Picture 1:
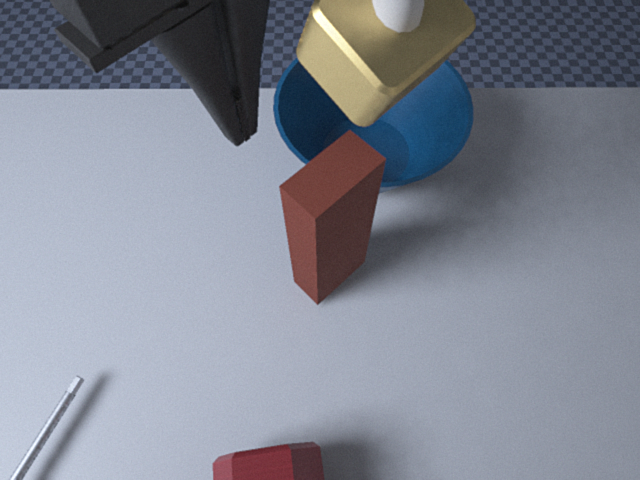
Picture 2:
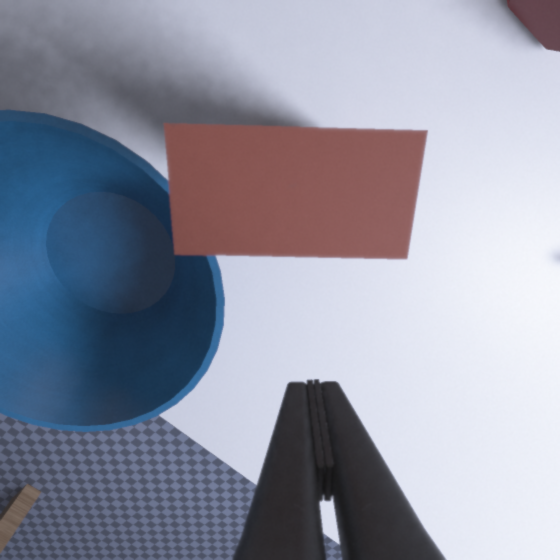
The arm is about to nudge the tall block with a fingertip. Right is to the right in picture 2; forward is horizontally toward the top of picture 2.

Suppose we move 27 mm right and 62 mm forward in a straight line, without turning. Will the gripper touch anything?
Yes.
